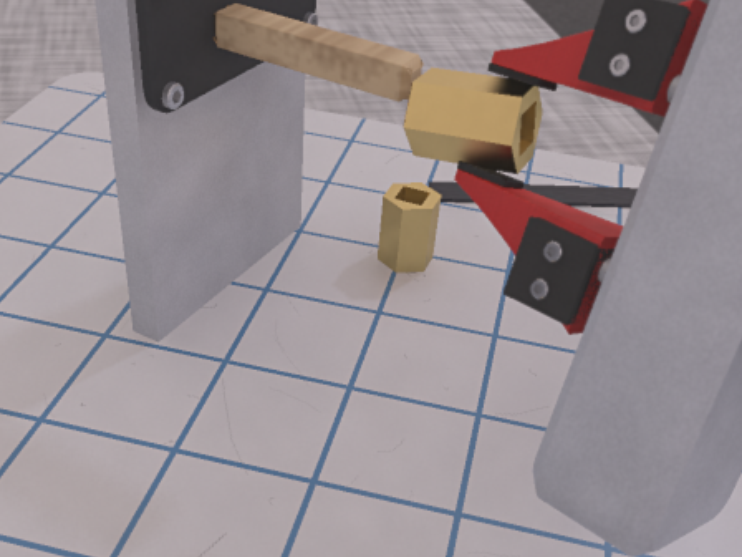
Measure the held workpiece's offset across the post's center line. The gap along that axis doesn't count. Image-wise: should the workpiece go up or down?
Up
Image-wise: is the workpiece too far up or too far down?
Too far down
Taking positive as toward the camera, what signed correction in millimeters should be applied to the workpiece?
-12 mm
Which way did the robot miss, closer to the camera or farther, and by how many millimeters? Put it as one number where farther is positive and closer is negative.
-12 mm
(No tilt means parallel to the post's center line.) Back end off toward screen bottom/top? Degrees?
Toward screen top, 7°
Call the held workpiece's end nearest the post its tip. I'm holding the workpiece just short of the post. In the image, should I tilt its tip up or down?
Up
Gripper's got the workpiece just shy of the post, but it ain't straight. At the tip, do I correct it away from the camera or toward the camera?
Toward
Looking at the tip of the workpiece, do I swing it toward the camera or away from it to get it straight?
Toward
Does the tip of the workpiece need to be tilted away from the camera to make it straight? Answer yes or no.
no
